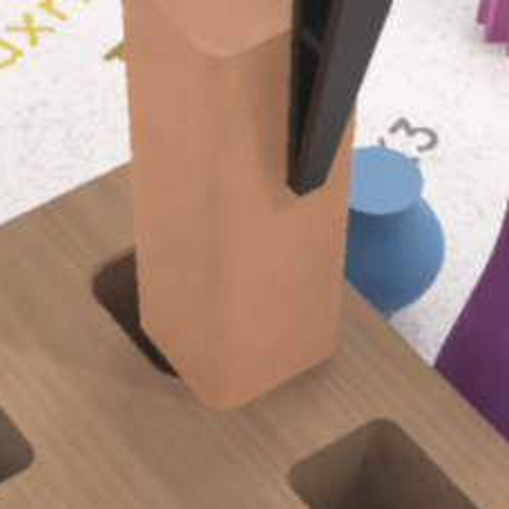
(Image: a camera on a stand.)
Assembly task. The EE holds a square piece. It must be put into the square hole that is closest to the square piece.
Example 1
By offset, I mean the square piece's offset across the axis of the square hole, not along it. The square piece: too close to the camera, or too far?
Too close
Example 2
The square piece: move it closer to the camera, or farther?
Farther
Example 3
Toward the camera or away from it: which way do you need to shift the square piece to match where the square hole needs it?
Away
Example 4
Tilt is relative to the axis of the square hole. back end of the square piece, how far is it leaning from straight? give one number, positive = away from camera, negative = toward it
-2°
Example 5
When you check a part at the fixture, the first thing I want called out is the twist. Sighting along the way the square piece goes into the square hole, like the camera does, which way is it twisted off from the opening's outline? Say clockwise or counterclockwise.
clockwise
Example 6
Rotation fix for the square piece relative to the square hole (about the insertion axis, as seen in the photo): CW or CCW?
CCW
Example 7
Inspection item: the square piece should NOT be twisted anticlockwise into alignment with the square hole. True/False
False
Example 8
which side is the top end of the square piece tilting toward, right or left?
left
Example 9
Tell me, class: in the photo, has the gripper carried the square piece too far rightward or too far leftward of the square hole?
It has carried it too far rightward.
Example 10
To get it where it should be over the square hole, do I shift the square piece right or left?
left
